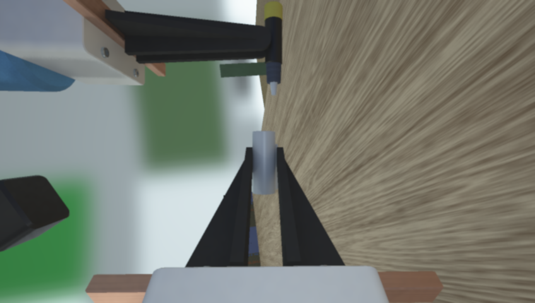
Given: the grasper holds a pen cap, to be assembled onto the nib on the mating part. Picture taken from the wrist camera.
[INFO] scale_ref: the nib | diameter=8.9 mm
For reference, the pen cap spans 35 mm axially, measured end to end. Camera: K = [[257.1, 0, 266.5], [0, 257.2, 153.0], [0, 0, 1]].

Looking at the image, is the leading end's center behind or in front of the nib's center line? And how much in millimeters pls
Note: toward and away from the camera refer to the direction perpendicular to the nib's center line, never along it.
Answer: Hard to tell from this view: somewhere between 12 mm in front and 0 mm. I'd look again from closer, or from another side.
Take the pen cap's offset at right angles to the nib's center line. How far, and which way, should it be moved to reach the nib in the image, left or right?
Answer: 6 mm right
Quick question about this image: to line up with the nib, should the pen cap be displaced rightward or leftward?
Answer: It should be displaced rightward.
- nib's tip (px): (273, 95)
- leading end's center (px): (263, 131)
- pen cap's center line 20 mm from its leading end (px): (263, 166)
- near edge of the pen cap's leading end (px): (263, 130)
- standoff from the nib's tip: 21 mm
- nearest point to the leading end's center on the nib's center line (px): (274, 131)
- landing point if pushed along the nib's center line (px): (263, 94)
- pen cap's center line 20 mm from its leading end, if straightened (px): (264, 166)
